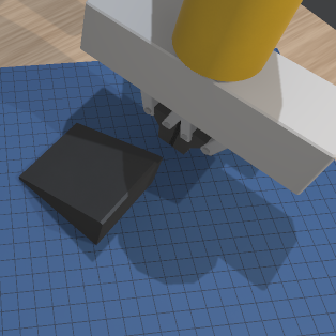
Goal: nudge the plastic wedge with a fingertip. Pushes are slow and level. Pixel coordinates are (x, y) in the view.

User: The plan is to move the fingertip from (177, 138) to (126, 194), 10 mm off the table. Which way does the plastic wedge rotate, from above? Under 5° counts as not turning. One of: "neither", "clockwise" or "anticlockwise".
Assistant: clockwise
